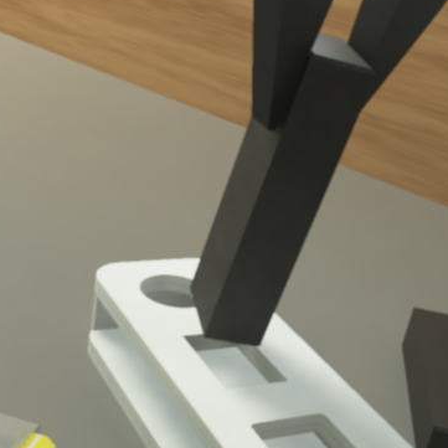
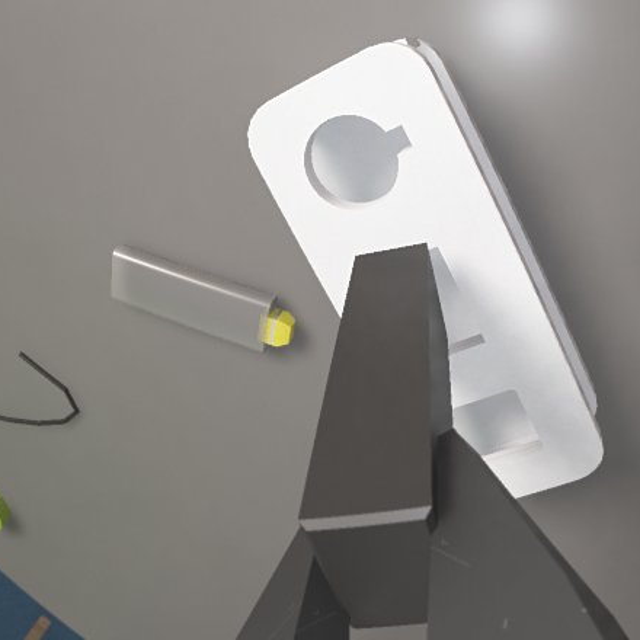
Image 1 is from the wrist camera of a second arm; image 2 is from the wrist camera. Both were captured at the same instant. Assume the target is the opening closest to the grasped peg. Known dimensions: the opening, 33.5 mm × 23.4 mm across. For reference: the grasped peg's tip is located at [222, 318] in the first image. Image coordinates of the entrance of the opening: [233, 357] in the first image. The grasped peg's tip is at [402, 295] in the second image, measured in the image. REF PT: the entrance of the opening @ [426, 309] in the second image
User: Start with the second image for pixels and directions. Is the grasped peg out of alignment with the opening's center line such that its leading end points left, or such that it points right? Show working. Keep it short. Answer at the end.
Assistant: Leading end at [402, 295]
50 mm back along its center line: [396, 406]
If it were straight, that would be at [360, 394]
The difference has a component of 37.9 px right
At about 4.78 px/mm, that's 37.9 / 4.78 = 7.9 mm
Its back end leans asin(7.9 / 50) = 9° that way, so its leading end points left
=> left
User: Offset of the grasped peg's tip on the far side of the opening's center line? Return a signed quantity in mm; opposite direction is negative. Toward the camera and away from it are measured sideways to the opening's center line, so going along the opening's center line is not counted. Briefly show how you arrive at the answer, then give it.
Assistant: The second image: leading end at [402, 295], opening at [426, 309]
The first image: leading end at [222, 318], opening at [233, 357]
Let g be the gap along the axis, d the offset away from the second image's camera, and s the offset to the right in the second image
s ≈ -7.8 mm
In the second image it looks -1.7 mm out along the axis: 0.46 g + 0.89 d + 0.04 s = -1.7
In the first image it looks 12.2 mm out along the axis: 0.86 g - 0.5 d - 0.1 s = 12.2
Solving: g = 9.5 mm, d = -6.5 mm
=> -6.5
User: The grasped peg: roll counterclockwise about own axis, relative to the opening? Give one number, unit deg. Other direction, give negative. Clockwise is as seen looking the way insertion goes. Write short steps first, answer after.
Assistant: Across its leading end, its midline runs from [372, 300] to [433, 289]
Matched to the opening, that would run from [375, 307] to [430, 282]
So it's rolled about 15° clockwise
=> -15
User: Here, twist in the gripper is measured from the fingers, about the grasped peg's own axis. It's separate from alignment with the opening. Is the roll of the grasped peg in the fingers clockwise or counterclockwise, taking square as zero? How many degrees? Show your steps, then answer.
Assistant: Across its leading end, its midline runs from [372, 300] to [433, 289]
Square in the fingers, that would run from [378, 311] to [427, 278]
So it's rolled about 26° clockwise
=> clockwise, 26 degrees
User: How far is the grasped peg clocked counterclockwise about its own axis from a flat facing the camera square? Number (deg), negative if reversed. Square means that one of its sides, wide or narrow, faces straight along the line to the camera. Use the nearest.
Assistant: 15
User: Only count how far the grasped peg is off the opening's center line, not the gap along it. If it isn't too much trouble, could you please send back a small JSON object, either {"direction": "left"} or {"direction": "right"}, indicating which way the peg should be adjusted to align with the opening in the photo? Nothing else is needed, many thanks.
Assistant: {"direction": "right"}
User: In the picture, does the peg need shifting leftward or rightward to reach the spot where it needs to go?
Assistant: It needs shifting rightward.
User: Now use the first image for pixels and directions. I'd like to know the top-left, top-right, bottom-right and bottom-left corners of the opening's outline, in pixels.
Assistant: [181, 335], [240, 329], [288, 381], [225, 389]
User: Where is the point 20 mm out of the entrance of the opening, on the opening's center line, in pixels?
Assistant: [244, 305]
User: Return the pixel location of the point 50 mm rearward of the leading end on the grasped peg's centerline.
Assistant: [273, 188]
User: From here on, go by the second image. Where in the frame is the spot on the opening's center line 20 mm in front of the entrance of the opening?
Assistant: [415, 341]
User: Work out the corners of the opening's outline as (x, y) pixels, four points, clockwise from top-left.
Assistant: [366, 275], [437, 246], [485, 342], [416, 366]
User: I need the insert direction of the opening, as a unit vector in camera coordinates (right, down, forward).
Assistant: [0.17, -0.31, 0.94]
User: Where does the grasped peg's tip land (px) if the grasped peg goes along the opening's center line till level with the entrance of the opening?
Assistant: [408, 281]
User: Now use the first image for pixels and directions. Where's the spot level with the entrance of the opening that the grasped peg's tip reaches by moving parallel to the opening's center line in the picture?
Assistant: [217, 342]
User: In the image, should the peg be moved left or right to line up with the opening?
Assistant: Right
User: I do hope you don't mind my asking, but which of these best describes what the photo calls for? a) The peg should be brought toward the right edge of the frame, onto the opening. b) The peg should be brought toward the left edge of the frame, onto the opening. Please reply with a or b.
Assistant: a
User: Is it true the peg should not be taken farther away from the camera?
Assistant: Yes
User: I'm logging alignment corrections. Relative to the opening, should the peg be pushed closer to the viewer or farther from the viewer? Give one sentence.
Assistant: It should be pushed closer to the viewer.
